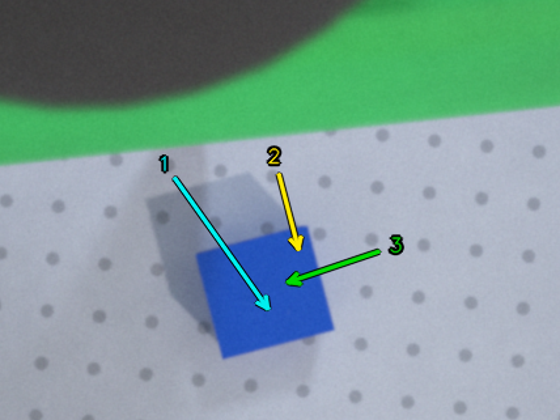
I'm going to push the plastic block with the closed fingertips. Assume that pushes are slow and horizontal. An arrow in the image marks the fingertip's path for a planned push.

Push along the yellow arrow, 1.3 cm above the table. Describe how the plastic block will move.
It slides, and turns clockwise by about 20° (seen from above).
